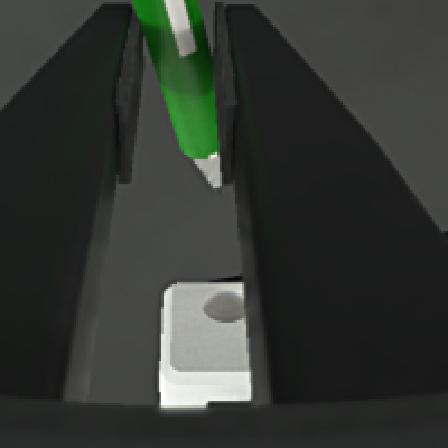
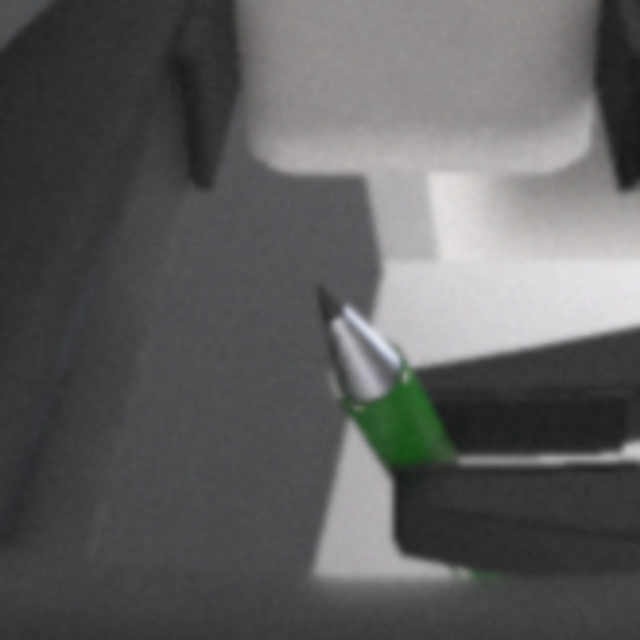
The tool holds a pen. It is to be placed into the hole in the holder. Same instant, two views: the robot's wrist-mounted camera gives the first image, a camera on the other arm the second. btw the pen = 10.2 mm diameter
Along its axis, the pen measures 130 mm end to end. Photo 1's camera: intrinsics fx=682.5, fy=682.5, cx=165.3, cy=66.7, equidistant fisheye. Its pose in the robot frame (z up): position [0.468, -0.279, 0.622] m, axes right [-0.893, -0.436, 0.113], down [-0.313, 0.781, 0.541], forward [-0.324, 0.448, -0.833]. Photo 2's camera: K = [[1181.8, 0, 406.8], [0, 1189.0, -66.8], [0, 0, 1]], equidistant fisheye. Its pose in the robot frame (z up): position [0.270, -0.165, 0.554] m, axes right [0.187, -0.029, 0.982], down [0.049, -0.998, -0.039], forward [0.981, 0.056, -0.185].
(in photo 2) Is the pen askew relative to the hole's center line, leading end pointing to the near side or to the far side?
Near side

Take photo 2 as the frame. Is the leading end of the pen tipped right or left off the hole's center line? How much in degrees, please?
Left, 17 deg

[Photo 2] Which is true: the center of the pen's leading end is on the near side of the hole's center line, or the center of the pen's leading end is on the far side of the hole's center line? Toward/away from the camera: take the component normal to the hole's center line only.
Far side

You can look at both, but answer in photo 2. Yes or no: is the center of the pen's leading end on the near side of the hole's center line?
No
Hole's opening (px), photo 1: x=226, y=304
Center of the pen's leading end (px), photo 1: x=220, y=194
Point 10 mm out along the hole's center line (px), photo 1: x=228, y=274
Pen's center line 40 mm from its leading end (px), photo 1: x=182, y=58
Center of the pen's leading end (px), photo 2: x=320, y=288
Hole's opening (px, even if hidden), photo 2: x=354, y=82
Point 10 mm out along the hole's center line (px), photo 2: x=357, y=163
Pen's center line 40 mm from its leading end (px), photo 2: x=413, y=450
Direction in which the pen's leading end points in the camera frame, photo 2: [-0.28, -0.78, -0.56]
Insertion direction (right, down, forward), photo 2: [0.00, -0.92, -0.39]
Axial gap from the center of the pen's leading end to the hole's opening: 29.5 mm
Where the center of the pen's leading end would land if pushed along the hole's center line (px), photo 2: x=308, y=70
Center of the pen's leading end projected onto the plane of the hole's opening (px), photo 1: x=215, y=289

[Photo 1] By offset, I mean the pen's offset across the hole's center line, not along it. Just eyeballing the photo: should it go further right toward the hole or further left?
It should go further right.
